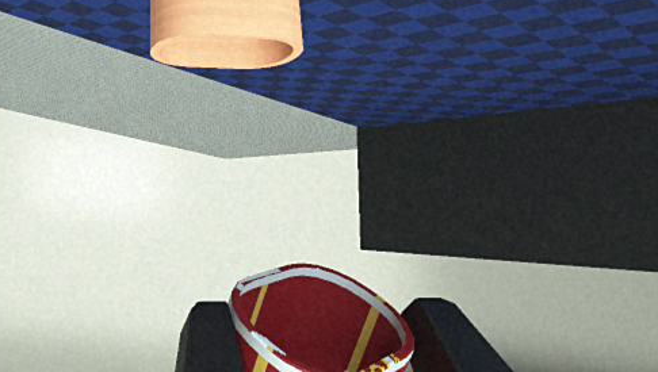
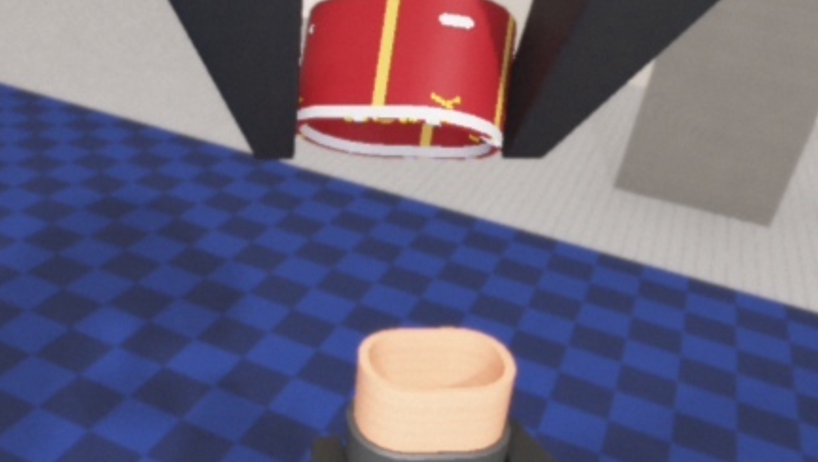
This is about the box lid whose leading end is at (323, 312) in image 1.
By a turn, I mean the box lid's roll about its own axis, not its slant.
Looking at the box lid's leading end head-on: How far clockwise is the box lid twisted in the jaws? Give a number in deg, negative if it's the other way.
-29
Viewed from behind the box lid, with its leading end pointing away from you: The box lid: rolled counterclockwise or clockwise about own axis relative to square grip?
Clockwise
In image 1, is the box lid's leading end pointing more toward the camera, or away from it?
Toward
